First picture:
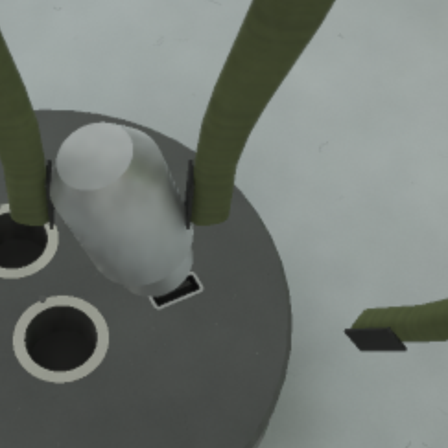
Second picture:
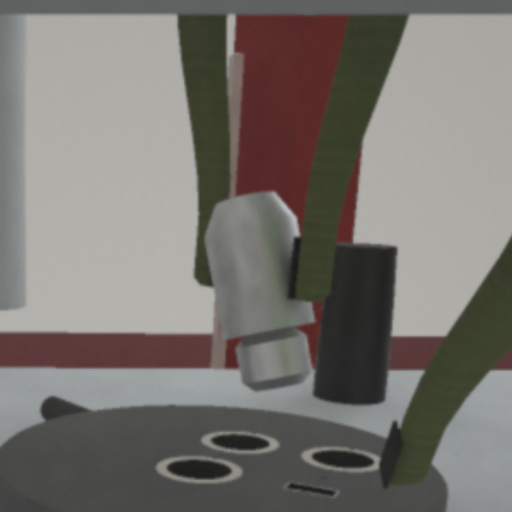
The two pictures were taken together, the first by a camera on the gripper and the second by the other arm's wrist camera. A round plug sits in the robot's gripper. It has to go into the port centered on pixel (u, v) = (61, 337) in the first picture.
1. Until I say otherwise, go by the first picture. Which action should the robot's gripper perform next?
Tilt the round plug's rear end 17° to the right and 3° away from the viewer, pivoting on its leading end. Move the round plug 23 mm to the left and 4 mm toward the viewer. Then slide it straight in.
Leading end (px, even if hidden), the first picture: x=157, y=266
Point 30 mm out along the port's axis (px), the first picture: x=55, y=276
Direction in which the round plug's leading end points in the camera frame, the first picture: [0.28, 0.51, 0.81]
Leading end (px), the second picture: x=278, y=386
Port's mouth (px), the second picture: x=199, y=469
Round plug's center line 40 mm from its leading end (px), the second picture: x=249, y=226
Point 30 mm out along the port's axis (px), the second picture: x=205, y=360
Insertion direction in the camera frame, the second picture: [-0.04, 0.96, 0.29]
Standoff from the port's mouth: 27 mm
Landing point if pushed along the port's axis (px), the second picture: x=270, y=489
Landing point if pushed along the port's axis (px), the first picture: x=152, y=321
